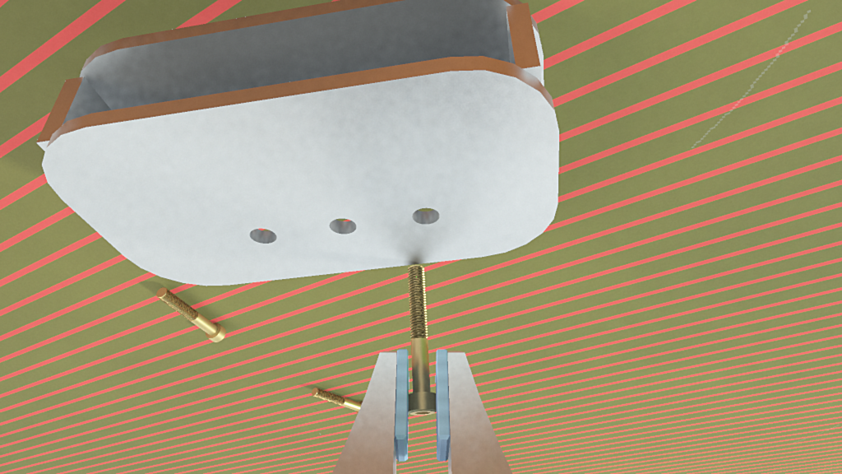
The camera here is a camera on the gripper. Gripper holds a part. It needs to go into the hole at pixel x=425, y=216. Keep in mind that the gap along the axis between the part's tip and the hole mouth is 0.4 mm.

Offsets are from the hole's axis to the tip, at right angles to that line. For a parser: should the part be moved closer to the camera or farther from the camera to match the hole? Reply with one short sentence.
It should be moved closer to the camera.
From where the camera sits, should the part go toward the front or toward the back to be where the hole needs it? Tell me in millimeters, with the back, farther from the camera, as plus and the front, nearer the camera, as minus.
-14.9 mm
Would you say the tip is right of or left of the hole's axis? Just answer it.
Left
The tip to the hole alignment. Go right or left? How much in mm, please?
1.9 mm right
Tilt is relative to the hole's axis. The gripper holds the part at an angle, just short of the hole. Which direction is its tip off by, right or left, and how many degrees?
Left, 2 degrees
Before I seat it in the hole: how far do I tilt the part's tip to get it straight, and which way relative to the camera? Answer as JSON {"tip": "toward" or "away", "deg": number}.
{"tip": "away", "deg": 10}
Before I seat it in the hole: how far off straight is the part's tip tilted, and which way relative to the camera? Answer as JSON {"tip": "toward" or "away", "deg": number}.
{"tip": "toward", "deg": 10}
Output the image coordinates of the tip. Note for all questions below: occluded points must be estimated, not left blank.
(415, 267)
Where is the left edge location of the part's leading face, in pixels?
(407, 268)
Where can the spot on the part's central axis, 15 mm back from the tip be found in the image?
(419, 350)
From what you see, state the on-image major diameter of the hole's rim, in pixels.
28
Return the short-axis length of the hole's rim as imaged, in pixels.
16
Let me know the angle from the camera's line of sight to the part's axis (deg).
68
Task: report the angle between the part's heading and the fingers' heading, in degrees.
17
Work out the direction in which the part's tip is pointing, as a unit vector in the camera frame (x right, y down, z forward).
[-0.05, -0.91, 0.42]
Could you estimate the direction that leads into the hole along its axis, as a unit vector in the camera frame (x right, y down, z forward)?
[-0.02, -0.83, 0.56]
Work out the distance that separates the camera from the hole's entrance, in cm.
9.4 cm
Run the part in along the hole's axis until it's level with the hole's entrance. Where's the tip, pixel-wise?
(415, 266)
